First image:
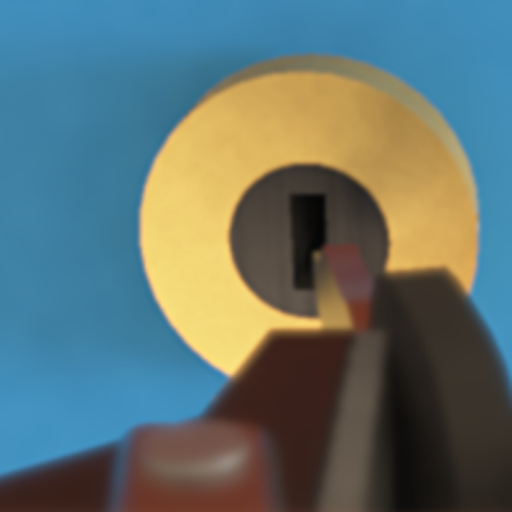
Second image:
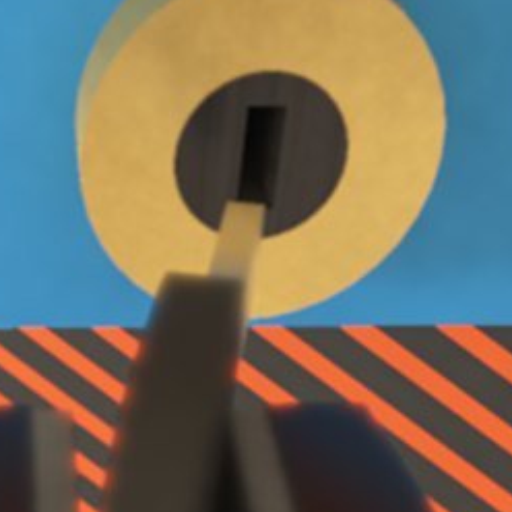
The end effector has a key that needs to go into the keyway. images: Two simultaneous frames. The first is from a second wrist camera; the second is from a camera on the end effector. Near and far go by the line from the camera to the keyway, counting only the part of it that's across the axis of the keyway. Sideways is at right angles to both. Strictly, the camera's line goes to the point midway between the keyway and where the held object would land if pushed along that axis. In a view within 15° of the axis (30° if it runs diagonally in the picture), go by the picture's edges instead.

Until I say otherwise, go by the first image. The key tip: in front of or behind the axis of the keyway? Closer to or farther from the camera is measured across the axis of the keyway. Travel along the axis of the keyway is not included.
In front

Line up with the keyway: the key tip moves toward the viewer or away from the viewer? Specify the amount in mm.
2 mm away

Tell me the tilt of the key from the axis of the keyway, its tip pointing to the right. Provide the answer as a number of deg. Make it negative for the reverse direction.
-14
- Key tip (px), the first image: (329, 266)
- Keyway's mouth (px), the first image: (309, 242)
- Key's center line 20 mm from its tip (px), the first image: (374, 368)
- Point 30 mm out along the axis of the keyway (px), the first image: (265, 369)
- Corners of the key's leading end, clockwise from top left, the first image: (312, 252), (345, 250), (346, 278), (314, 281)
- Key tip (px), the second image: (243, 241)
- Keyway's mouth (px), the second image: (260, 158)
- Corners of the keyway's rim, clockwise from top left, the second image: (247, 105), (287, 105), (273, 209), (235, 209)
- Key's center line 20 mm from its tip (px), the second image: (213, 369)
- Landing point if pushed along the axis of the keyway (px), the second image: (224, 176)
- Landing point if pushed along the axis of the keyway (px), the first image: (341, 226)
